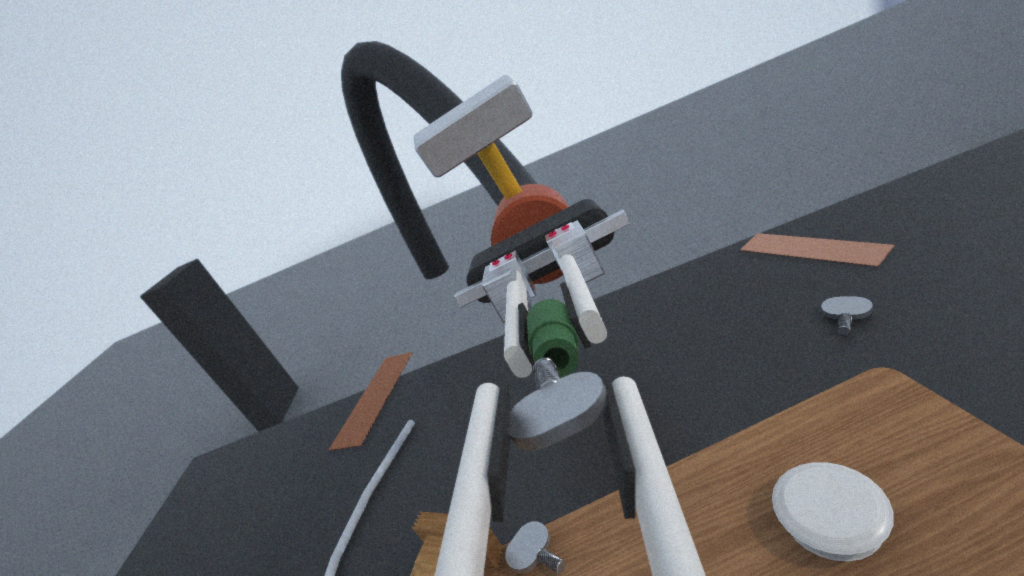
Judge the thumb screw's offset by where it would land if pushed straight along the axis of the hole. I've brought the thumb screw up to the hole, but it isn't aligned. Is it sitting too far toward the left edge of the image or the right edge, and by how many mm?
The left edge, 5 mm
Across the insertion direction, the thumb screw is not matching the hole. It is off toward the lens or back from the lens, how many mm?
Back from the lens, 2 mm.
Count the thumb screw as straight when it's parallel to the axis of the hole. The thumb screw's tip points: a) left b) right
a
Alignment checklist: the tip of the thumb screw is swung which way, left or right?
left
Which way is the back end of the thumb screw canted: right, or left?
It's canted right.
